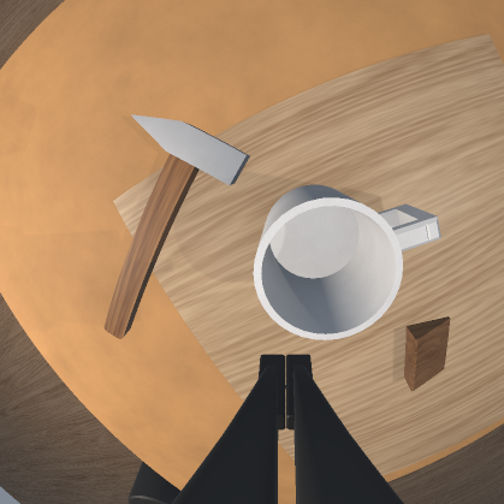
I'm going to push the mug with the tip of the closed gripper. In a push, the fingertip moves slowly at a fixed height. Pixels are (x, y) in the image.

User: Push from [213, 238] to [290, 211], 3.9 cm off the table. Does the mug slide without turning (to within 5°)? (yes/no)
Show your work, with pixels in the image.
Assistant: In the image, it goes mostly right.
The center of mass is at [330, 244].
The push's line passes above the center of mass.
Pushing right, above the center of mass, turns it clockwise.
Answer: no
